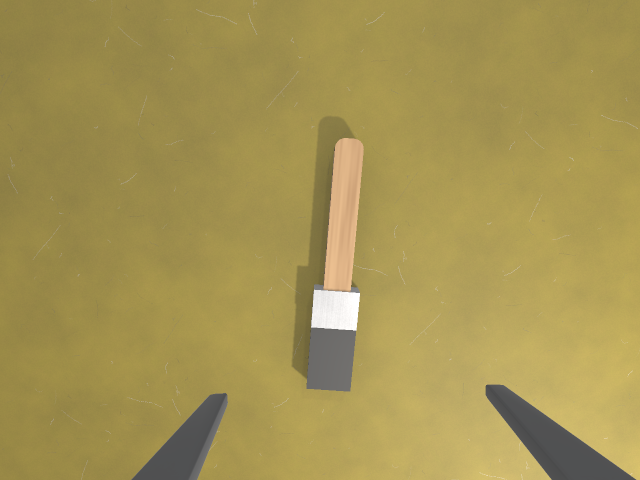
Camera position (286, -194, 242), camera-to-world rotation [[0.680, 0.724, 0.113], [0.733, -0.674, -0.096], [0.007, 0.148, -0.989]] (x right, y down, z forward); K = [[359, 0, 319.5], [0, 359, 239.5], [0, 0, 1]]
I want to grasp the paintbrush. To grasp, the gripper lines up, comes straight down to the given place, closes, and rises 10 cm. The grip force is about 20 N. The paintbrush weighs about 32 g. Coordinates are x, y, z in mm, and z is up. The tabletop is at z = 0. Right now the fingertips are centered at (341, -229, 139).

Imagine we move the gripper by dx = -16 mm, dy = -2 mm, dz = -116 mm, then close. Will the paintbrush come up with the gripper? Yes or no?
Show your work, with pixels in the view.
Open fingertips: (253, 274) and (381, 270)
Their height above the table: 23 mm
Way in: clear.
Between the pads: nothing. They close 11 mm short of it.
Answer: No

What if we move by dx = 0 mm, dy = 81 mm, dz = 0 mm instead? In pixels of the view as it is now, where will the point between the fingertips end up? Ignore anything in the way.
(564, 217)

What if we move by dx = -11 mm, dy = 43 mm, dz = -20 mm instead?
(422, 262)

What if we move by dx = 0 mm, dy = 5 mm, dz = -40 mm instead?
(355, 332)

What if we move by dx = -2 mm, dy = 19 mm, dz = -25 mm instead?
(384, 321)
